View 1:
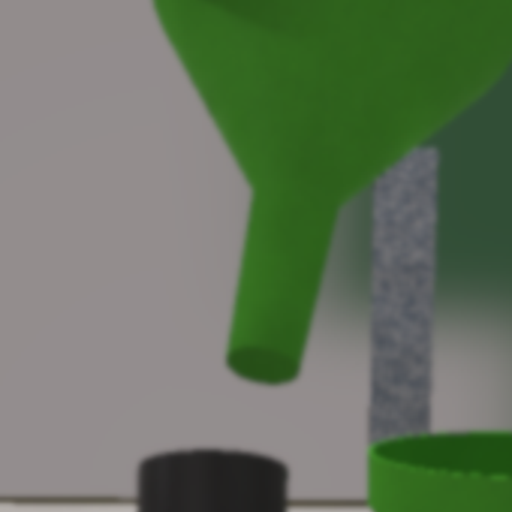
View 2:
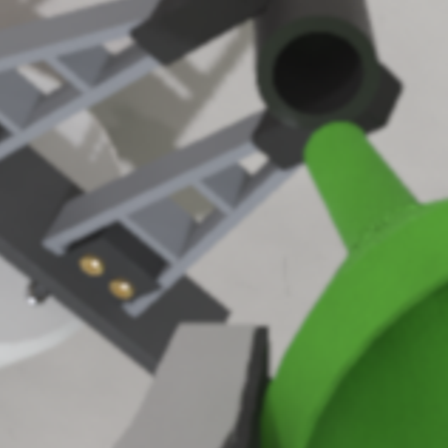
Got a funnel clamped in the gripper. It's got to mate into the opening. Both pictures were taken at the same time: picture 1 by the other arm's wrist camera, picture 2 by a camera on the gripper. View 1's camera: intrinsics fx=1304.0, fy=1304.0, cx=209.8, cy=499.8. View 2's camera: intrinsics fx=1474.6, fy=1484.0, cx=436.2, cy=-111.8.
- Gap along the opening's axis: 13 mm
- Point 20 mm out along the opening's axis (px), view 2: (325, 135)
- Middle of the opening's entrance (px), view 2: (318, 73)
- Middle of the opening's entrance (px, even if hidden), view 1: (213, 469)
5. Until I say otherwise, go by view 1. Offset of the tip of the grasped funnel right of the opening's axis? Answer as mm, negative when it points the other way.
6
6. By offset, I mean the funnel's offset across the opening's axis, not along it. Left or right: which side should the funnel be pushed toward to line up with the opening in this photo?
left
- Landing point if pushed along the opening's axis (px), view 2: (330, 112)
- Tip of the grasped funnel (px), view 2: (335, 152)
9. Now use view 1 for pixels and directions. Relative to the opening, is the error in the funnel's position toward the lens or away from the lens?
Toward the lens
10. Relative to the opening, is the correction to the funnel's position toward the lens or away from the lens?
Away from the lens
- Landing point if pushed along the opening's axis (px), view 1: (261, 463)
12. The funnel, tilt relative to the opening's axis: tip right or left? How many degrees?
10° left
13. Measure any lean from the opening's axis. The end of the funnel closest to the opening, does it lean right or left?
It leans left.
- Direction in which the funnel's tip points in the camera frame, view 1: [-0.19, 0.91, -0.38]
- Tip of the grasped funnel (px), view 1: (262, 366)
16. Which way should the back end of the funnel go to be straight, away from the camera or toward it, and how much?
Toward the camera, 10 degrees.
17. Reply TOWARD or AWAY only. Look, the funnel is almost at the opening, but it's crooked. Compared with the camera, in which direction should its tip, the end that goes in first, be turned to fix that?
AWAY
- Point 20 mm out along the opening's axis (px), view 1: (216, 321)
